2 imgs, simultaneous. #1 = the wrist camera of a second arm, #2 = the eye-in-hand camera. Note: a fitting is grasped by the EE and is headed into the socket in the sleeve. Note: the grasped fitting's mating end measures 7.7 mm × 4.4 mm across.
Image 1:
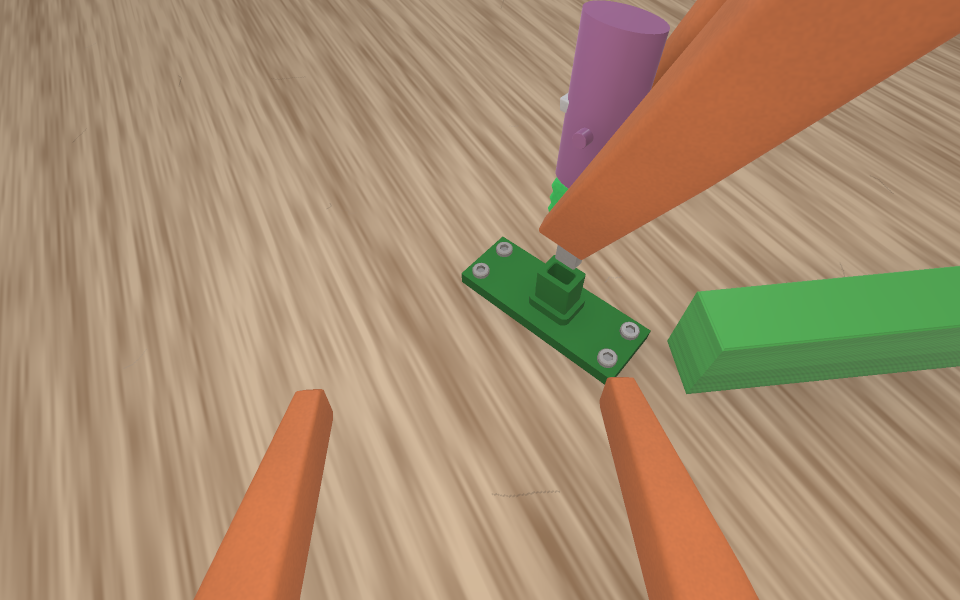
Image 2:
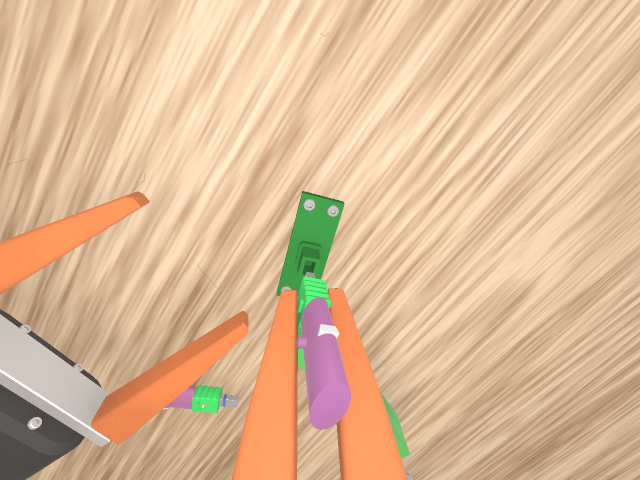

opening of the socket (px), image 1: (561, 273)
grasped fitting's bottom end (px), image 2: (308, 278)
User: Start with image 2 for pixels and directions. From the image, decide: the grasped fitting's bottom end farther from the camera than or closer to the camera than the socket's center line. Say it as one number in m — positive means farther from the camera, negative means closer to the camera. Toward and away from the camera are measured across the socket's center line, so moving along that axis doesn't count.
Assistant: 0.0015
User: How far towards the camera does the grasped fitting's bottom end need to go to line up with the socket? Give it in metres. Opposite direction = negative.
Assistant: 0.0015
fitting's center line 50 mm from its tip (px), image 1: (600, 119)
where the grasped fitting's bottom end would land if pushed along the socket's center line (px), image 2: (308, 271)
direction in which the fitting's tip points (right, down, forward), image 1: [0.00, 0.60, 0.80]
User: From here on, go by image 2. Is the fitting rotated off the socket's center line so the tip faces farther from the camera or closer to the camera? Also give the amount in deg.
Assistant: closer, 1 degree
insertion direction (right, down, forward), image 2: [-0.05, -0.36, 0.93]
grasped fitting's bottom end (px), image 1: (568, 260)
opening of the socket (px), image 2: (308, 268)
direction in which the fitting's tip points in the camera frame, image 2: [-0.12, -0.37, 0.92]
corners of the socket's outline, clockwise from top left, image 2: (306, 260), (315, 262), (311, 276), (302, 274)
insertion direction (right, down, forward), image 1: [0.04, 0.55, 0.83]
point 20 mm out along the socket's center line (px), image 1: (568, 233)
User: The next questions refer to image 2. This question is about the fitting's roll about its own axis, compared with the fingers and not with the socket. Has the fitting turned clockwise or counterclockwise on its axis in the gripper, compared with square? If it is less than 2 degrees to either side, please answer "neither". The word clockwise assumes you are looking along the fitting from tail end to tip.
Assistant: clockwise
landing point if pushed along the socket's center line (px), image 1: (565, 275)
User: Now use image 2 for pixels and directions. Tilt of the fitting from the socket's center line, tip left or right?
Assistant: left
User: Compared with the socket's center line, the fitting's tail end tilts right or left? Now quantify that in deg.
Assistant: right, 4 degrees
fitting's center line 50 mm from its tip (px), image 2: (320, 348)
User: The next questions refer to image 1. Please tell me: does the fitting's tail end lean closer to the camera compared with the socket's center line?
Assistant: no
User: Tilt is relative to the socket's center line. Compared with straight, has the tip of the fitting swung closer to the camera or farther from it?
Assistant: closer
